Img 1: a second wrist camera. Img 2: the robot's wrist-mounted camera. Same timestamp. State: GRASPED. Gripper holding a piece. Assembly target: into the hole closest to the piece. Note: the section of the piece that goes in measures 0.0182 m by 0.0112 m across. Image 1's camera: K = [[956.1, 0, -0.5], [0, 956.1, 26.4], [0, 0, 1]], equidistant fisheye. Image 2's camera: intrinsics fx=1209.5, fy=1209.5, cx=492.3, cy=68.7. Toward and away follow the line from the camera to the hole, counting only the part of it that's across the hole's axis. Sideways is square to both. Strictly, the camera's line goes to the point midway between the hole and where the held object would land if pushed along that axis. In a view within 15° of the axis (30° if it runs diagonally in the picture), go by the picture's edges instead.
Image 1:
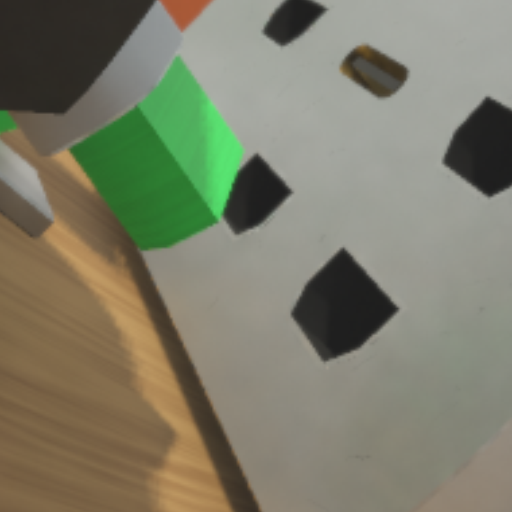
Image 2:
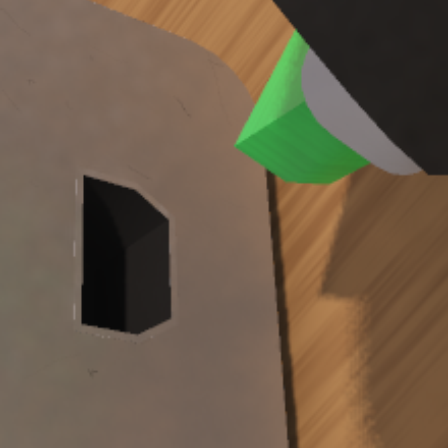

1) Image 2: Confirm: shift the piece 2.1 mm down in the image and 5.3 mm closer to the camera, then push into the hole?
Not yet. Tilt the piece's back end 15.3 deg farther from the camera, pivoting on its tip. Twist it 23.3 deg counterclockwise, as seen from its back end. Then make that move, and guide it straight in.
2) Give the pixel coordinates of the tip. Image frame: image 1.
[194, 205]
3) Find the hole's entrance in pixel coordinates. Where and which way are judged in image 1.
[338, 307]
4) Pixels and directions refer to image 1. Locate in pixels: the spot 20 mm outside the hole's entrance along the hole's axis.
[248, 222]
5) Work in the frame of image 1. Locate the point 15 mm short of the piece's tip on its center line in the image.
[121, 102]
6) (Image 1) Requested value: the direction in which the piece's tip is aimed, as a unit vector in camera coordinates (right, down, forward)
[0.58, 0.81, 0.03]
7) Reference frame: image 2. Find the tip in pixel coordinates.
[308, 110]
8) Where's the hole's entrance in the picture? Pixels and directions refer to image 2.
[127, 257]
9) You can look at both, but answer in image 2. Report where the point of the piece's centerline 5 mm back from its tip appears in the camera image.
[333, 95]
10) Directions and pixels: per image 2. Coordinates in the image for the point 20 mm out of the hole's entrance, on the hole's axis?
[235, 184]
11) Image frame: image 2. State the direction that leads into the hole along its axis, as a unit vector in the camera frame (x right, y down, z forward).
[-0.73, 0.47, 0.49]
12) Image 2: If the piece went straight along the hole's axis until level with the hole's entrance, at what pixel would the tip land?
[145, 223]
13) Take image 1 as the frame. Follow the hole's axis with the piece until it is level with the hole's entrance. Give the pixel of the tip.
[338, 339]
